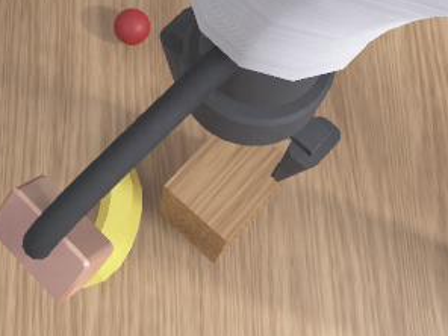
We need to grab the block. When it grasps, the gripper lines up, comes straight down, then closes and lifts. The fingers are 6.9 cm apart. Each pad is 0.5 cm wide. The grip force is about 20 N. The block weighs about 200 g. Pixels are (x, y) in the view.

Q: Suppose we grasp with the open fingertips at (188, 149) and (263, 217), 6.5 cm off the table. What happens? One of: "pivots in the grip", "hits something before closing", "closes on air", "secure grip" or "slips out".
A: secure grip
